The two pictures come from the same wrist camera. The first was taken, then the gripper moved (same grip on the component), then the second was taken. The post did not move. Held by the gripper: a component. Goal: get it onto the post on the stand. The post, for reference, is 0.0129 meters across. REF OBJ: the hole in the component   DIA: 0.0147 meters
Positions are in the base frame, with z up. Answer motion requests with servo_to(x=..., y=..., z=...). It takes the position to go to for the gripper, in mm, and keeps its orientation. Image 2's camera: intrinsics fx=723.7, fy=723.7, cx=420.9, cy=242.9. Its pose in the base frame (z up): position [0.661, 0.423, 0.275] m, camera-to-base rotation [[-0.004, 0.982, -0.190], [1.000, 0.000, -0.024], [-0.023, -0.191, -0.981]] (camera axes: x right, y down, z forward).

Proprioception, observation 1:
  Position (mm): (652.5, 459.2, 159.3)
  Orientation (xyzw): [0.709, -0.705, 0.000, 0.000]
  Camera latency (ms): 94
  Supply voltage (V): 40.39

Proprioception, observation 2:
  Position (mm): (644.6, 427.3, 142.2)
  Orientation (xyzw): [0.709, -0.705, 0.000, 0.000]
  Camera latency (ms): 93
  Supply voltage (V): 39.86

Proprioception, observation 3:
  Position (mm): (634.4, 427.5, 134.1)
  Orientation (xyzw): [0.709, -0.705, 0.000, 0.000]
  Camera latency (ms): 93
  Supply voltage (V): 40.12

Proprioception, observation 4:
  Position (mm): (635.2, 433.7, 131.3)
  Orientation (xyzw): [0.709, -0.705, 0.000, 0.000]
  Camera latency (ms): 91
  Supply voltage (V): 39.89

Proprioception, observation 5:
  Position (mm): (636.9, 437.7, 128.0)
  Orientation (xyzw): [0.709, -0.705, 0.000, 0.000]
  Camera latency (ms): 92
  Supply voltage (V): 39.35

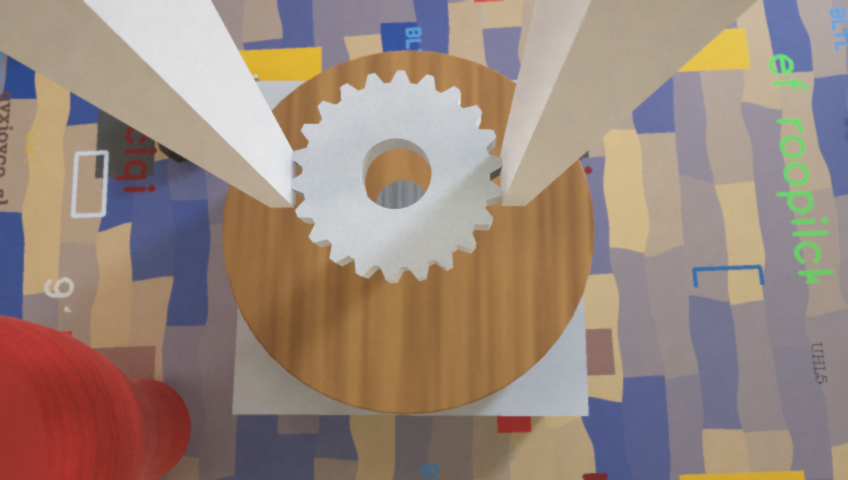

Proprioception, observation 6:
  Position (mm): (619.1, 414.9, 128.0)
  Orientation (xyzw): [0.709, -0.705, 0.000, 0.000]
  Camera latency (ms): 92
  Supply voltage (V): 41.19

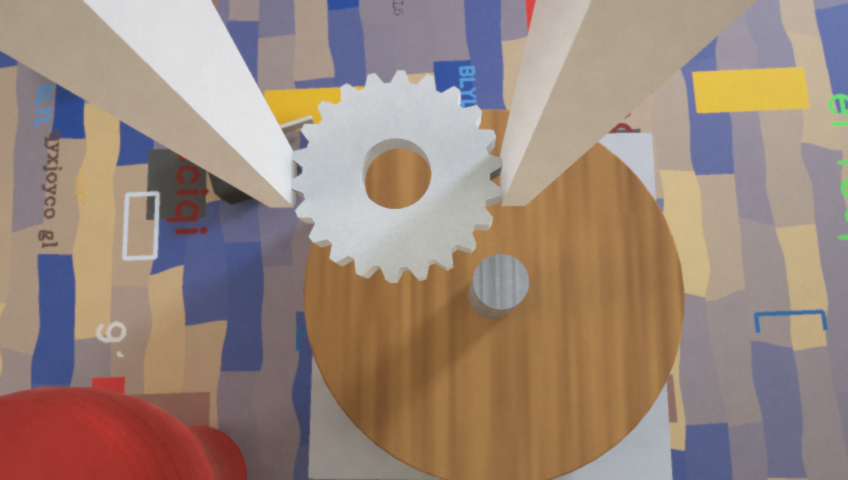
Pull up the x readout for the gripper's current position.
619.1 mm
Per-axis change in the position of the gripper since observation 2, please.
(-25.5, -12.4, -14.2)
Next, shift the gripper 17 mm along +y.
servo_to(x=619.1, y=431.9, z=128.0)
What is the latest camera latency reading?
92 ms
